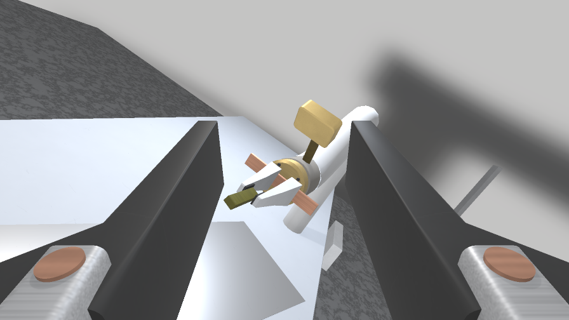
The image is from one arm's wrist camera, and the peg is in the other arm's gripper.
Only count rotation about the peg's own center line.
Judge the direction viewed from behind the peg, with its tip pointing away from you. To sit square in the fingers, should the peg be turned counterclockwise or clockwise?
clockwise
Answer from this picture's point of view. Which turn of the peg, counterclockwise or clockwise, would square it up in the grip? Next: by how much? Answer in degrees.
counterclockwise, 15°
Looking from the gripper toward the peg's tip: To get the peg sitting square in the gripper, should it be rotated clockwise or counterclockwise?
clockwise
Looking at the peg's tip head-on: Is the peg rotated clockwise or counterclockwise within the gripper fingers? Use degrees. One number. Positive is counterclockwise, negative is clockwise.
-15
